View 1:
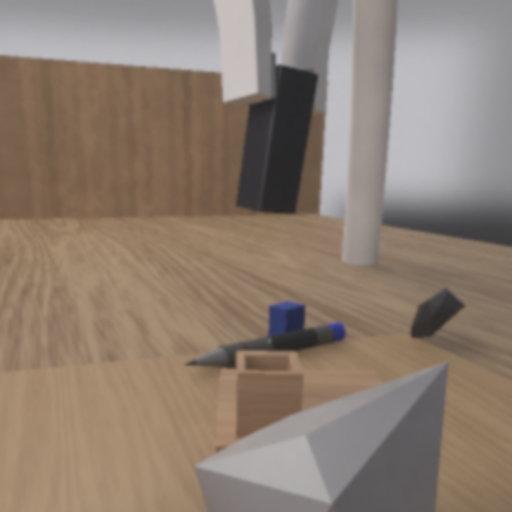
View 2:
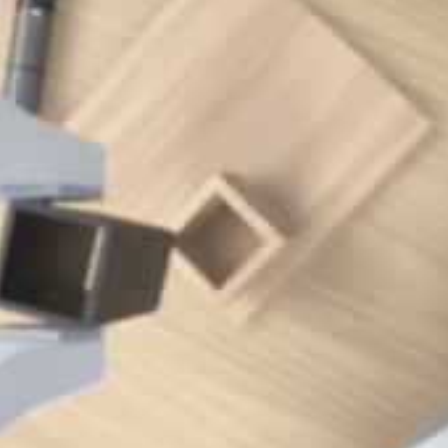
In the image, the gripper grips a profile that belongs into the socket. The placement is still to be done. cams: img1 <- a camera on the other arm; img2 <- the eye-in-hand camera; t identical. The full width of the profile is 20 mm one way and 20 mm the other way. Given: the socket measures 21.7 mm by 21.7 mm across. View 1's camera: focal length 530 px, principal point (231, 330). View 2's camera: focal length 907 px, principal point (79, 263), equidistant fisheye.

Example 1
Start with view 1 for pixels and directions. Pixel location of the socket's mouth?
(268, 361)

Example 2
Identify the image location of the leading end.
(265, 210)

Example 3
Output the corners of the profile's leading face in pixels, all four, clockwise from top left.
(234, 205), (270, 208), (296, 215), (259, 212)

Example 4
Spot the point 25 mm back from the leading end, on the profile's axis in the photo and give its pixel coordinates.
(274, 151)

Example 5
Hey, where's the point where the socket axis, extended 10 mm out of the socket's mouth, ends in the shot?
(269, 341)

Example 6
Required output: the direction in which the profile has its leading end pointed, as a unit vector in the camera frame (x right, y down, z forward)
[-0.13, 0.95, 0.30]

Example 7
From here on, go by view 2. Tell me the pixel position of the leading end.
(127, 262)

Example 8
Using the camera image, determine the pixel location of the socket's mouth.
(216, 241)

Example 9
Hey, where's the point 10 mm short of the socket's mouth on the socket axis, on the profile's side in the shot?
(208, 243)

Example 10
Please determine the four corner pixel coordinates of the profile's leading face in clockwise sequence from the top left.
(96, 211), (177, 230), (157, 314), (78, 293)

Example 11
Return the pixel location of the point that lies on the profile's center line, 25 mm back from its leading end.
(97, 263)

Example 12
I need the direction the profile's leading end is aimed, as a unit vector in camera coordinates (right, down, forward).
[0.30, -0.01, 0.95]

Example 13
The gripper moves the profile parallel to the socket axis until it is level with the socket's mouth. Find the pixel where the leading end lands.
(202, 243)

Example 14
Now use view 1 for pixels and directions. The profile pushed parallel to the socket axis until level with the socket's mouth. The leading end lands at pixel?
(260, 359)

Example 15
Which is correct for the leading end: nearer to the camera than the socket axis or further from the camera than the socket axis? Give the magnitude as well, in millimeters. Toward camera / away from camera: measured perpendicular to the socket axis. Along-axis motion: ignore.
3 mm further

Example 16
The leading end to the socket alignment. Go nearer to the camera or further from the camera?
nearer

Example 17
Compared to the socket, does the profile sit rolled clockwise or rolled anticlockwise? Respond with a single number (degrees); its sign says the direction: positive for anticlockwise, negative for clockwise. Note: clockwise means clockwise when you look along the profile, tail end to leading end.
+31.4

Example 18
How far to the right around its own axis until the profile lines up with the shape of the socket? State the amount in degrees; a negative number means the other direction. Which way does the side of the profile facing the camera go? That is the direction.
-31.4

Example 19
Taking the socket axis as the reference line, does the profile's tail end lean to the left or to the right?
right

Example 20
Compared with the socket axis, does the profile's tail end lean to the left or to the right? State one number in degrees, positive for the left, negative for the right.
-6.9

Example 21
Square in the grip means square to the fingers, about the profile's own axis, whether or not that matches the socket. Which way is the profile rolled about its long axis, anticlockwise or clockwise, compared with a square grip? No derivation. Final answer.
clockwise

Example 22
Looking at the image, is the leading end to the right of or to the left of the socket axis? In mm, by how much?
4 mm left

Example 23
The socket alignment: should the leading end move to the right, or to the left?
right

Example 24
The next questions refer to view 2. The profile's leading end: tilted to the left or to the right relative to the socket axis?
left

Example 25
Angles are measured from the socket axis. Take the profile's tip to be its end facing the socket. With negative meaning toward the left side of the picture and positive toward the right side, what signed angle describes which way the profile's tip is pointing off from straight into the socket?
-5.0°
